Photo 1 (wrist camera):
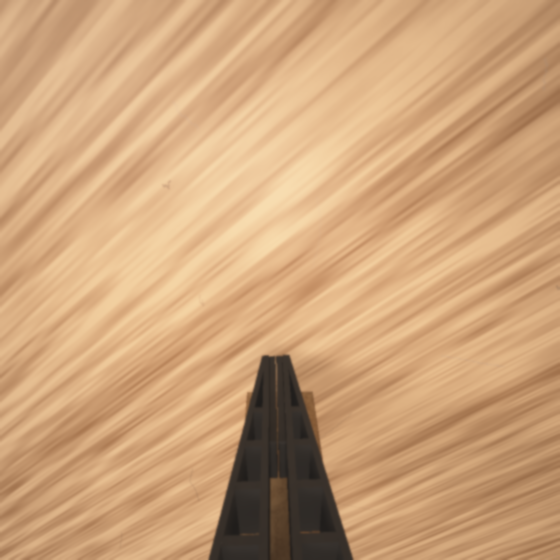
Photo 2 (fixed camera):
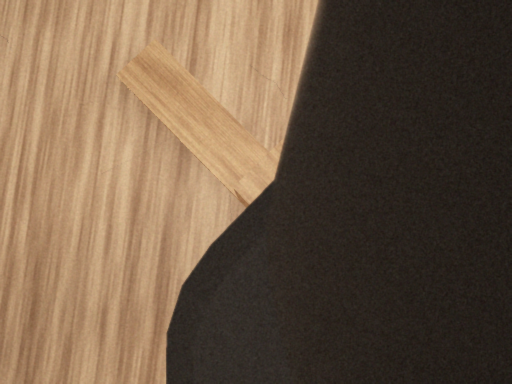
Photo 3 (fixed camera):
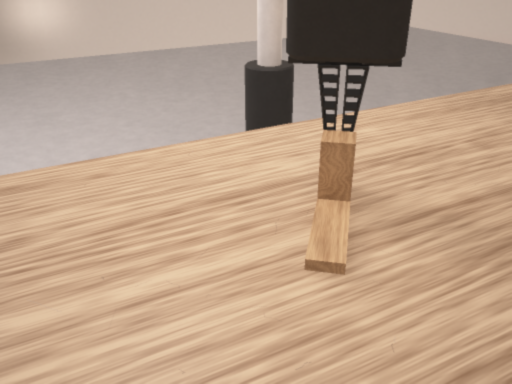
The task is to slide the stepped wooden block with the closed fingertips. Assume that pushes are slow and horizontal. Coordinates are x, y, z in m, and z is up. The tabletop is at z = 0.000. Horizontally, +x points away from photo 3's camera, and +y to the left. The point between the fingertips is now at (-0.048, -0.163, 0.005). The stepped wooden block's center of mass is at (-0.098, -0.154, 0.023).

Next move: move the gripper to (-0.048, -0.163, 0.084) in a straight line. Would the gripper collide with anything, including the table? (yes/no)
no
